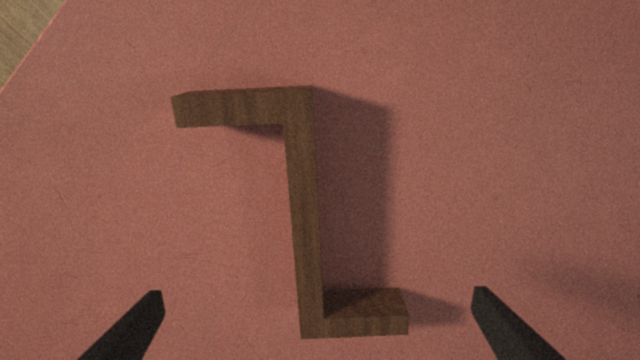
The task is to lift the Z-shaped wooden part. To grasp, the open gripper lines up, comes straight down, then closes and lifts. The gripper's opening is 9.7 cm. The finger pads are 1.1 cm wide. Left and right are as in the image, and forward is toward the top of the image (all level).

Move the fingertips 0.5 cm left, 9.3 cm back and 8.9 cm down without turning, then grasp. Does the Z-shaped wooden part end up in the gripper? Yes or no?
No
